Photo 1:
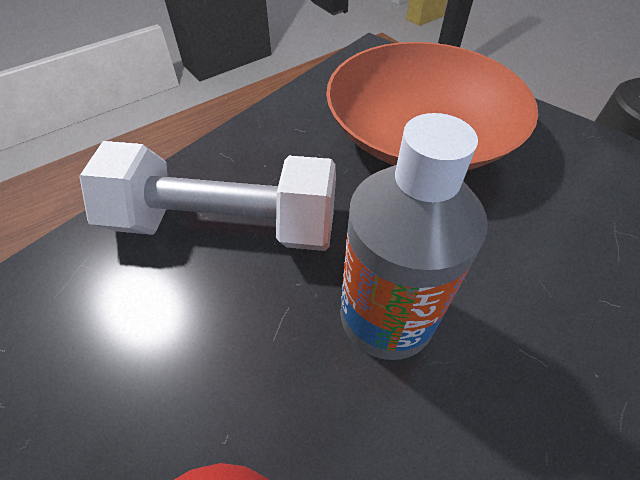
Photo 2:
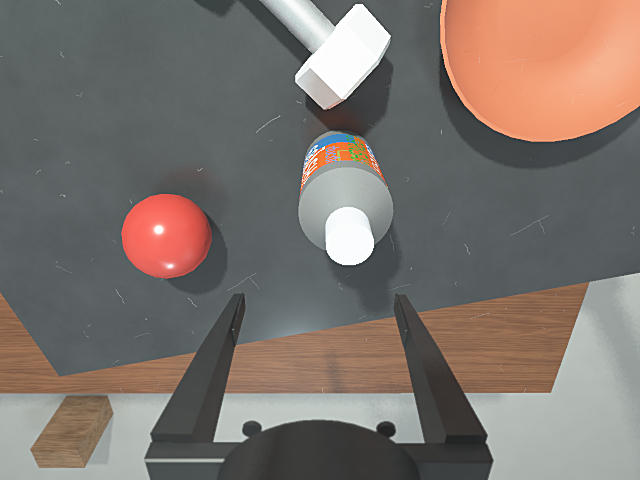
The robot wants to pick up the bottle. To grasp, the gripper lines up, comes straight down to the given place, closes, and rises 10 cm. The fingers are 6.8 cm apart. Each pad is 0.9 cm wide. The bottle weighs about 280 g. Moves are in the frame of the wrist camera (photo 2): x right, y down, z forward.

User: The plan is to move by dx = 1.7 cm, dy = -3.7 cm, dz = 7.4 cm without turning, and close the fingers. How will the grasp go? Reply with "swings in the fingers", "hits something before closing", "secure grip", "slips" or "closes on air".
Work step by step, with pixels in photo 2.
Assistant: Open fingertips: (293, 225) and (400, 225)
Their height above the table: 12.7 cm
Way in: clear.
The fingers overlap it by 2.4 cm from their tips.
Width at the pads: 2.7 cm
Once gripped, the pads press on it head-on.
Weight: about 280 g
Center of mass: (342, 190), 0.1 cm horizontally from the middle of where it's gripped
The pads can hold that.
Answer: secure grip
